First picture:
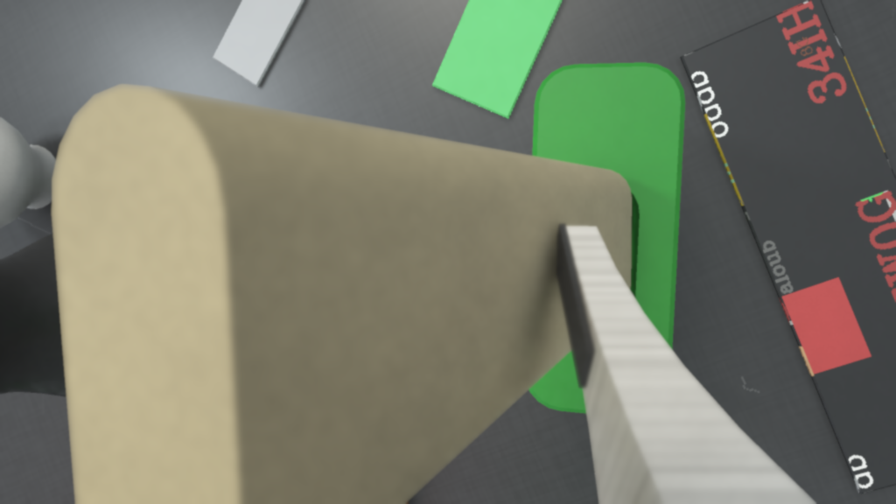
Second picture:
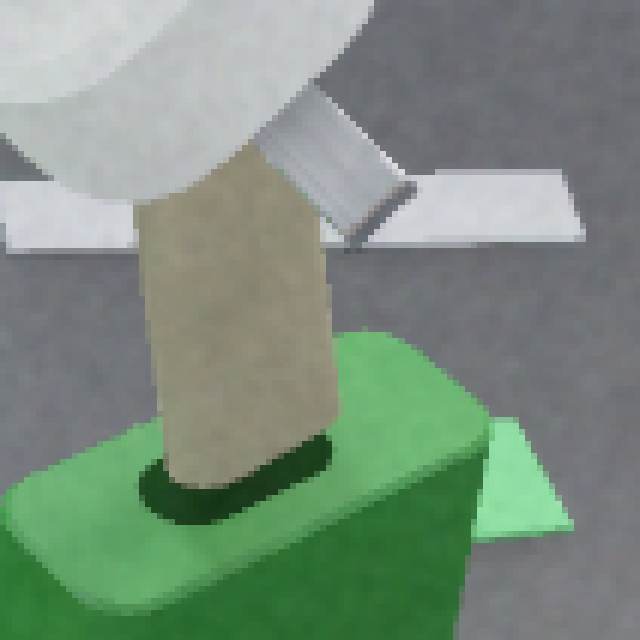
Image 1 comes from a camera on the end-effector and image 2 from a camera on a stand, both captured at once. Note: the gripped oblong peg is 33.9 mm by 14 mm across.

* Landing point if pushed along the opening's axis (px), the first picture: [600, 240]
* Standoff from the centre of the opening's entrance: 5 mm
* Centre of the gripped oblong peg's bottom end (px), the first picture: [600, 240]
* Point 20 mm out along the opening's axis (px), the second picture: [247, 376]
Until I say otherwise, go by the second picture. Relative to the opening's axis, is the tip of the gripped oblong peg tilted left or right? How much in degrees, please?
12° right
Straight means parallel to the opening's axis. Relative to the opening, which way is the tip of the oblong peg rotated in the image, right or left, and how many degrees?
Right, 12 degrees
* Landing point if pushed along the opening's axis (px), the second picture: [251, 458]
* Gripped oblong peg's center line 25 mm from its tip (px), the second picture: [238, 308]
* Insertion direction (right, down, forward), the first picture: [0.21, -0.05, 0.98]
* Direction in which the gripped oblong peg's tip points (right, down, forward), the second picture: [0.15, 0.89, 0.43]
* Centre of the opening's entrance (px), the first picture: [601, 255]
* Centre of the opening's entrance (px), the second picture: [236, 467]
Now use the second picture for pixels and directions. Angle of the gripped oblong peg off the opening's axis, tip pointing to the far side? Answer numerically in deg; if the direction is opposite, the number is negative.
-8
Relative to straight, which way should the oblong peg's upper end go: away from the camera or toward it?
Its upper end should go toward the camera.
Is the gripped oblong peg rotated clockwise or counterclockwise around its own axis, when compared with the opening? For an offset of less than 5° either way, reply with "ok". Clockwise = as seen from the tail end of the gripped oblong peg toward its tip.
ok
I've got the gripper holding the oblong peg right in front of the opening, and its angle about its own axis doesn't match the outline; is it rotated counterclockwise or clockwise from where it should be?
It's rotated 2° counterclockwise from where it should be.
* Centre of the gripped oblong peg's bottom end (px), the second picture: [254, 438]
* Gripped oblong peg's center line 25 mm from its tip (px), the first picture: [574, 249]
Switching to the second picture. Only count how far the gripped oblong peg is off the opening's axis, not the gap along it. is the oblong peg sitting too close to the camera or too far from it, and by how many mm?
too far from the camera, 3 mm
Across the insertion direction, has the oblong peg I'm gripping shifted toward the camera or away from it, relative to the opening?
It has shifted away from the camera.
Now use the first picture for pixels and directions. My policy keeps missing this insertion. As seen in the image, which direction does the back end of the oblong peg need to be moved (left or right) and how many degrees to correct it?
Right, 14 degrees
